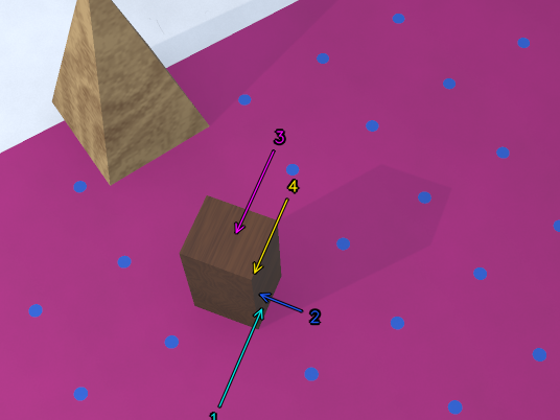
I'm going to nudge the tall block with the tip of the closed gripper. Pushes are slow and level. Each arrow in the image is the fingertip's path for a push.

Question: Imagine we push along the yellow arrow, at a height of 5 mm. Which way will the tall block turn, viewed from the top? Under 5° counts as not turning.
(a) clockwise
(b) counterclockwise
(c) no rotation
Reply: a
